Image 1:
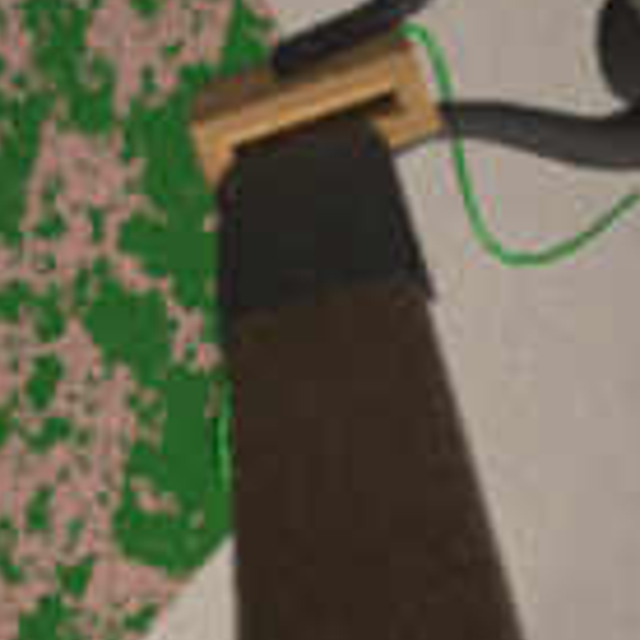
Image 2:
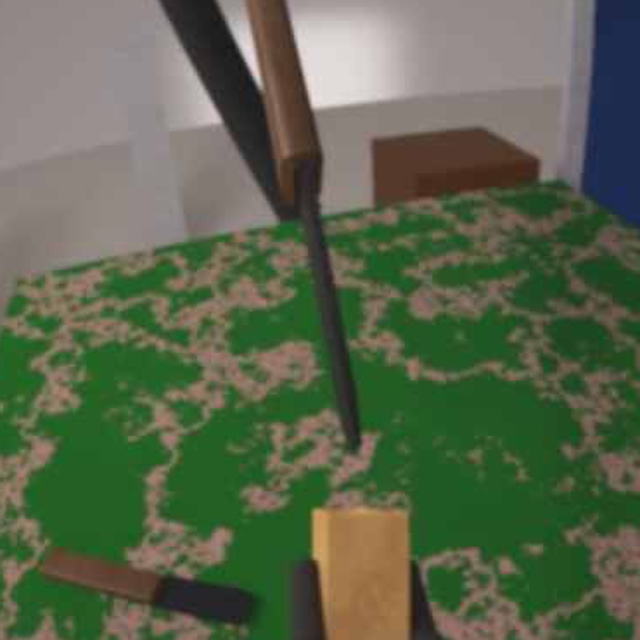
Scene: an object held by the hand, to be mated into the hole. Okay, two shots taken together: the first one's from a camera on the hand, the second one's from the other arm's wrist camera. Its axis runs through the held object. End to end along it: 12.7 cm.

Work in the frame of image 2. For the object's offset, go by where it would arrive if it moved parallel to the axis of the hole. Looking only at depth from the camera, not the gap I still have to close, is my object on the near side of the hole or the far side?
It's on the far side.

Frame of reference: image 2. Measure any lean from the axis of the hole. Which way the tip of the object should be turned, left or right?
It should be turned to the left.

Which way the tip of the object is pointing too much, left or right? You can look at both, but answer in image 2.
It points too much to the right.

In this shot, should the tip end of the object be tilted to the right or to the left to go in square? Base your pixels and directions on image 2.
It should be tilted to the left.
